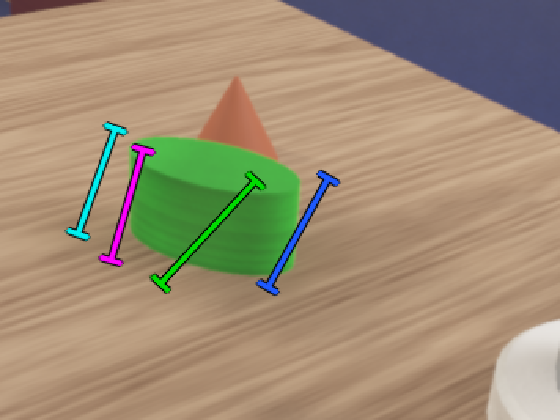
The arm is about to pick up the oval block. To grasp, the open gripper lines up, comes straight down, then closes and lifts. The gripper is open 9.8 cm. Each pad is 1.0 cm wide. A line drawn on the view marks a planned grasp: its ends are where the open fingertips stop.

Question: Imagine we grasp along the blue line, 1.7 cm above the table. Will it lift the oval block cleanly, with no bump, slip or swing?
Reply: No.
